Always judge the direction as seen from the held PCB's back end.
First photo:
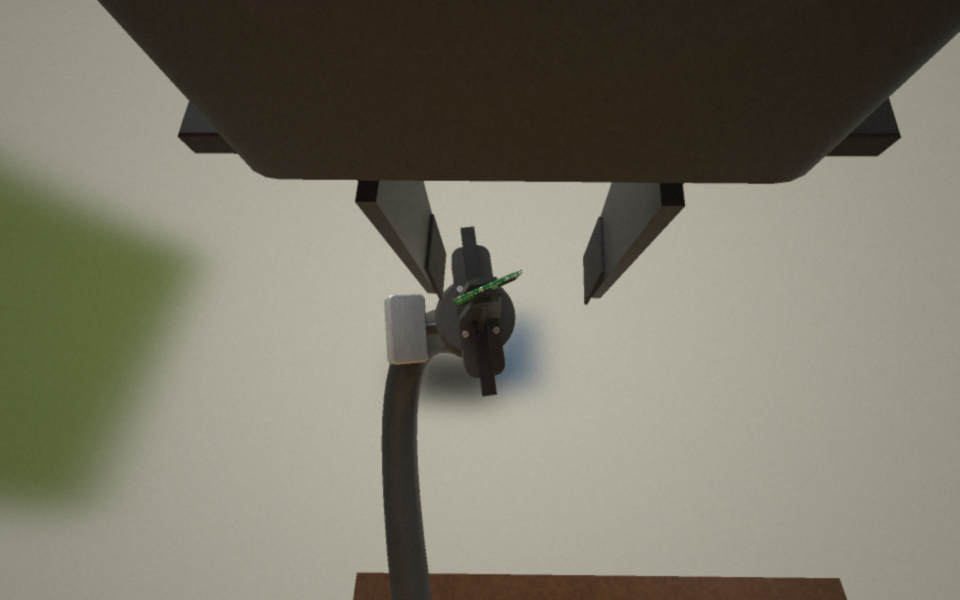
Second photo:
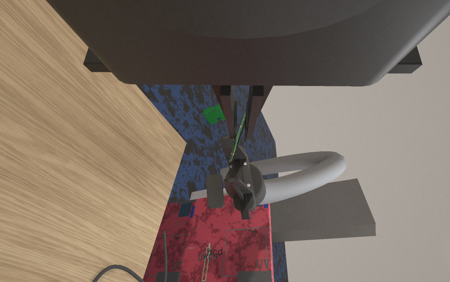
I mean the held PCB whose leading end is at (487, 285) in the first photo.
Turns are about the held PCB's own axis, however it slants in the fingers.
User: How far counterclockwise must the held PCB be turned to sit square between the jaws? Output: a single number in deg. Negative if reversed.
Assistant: 16
